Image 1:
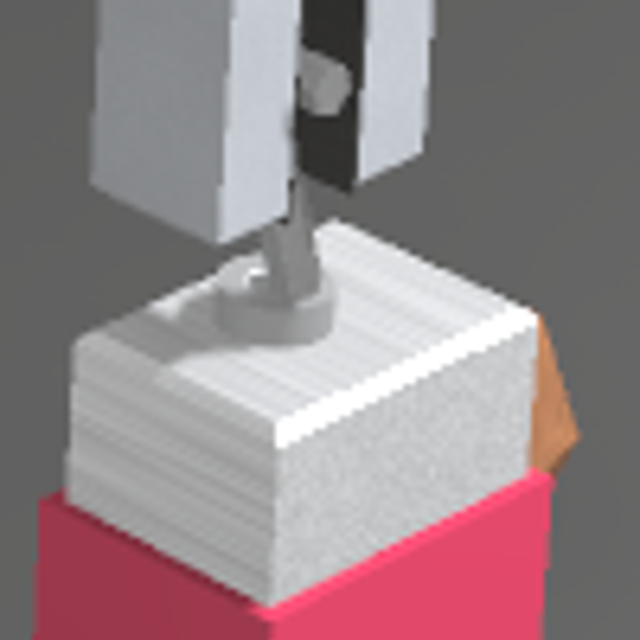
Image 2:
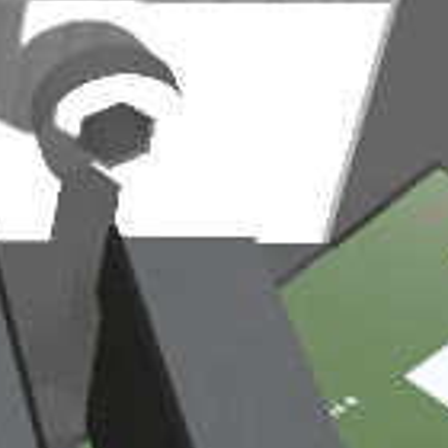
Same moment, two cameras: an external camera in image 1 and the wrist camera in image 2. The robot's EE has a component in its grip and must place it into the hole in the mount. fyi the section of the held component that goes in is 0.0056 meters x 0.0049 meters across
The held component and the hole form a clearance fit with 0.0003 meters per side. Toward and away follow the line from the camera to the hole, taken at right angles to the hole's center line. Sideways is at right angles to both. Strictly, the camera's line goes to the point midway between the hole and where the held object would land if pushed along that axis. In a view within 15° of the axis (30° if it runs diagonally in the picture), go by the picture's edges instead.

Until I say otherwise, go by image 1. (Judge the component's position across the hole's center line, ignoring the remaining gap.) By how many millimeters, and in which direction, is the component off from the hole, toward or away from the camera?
4 mm toward the camera
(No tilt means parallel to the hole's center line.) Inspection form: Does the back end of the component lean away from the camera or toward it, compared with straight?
The back end leans 14° toward the camera.
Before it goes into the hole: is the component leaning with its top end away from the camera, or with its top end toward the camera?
toward
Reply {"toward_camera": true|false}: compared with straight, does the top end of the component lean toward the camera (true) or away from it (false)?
{"toward_camera": true}
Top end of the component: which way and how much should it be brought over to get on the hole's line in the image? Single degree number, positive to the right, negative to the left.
11°
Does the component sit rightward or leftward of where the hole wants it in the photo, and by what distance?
Rightward, 2 mm
